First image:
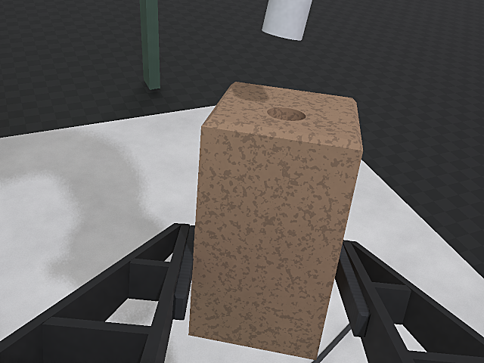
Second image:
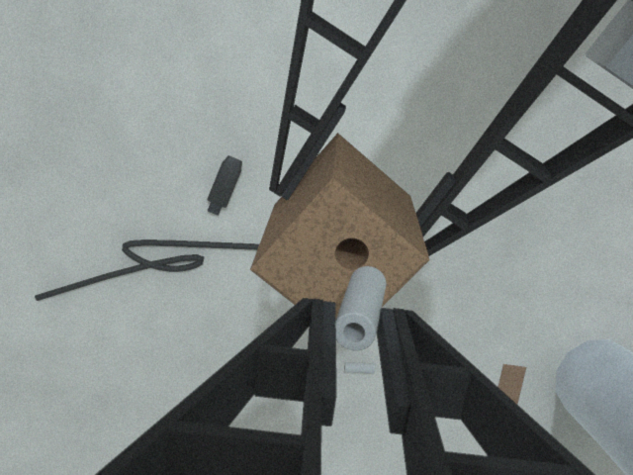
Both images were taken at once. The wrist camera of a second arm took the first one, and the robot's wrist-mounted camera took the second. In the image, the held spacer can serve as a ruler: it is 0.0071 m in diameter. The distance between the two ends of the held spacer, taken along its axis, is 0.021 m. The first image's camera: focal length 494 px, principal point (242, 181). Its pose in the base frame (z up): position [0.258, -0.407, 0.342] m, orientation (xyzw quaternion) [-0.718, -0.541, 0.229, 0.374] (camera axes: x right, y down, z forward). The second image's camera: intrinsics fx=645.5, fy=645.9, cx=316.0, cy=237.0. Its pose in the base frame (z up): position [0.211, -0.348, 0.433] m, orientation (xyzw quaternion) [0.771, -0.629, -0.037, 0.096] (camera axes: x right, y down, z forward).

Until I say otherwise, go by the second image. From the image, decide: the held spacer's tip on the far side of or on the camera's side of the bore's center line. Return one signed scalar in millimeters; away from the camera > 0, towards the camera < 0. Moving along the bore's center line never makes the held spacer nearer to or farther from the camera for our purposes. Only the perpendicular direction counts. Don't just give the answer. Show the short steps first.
The second image: tip at (367, 283), bore at (351, 253)
The first image: tip at (281, 34), bore at (286, 113)
Let g be the gap along the axis, d the offset away from the second image's camera, and s the offset to the right in the second image
s ≈ 3.2 mm
In the second image it looks 5.8 mm out along the axis: 0.37 g + 0.93 d - 0.03 s = 5.8
In the first image it looks 13.4 mm out along the axis: 0.95 g + 0.24 d - 0.21 s = 13.4
Solving: g = 14.7 mm, d = 0.5 mm
Answer: 0.5
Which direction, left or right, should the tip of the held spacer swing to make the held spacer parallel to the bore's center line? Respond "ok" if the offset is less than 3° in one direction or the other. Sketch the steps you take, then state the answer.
Tip at (367, 283)
20 mm back along its center line: (355, 329)
If it were straight, that would be at (370, 332)
The difference has a component of 15.5 px left
At about 5.94 px/mm, that's 15.5 / 5.94 = 2.6 mm
Its back end leans asin(2.6 / 20) = 7° that way, so its tip points right
Answer: left
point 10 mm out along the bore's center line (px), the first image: (293, 61)
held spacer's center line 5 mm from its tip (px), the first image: (289, 5)
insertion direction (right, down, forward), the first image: [-0.09, 0.89, 0.45]
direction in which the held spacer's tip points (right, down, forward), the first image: [-0.22, 0.89, 0.39]
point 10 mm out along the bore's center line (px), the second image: (351, 272)
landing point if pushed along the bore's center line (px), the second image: (366, 255)
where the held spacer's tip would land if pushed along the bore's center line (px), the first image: (271, 115)
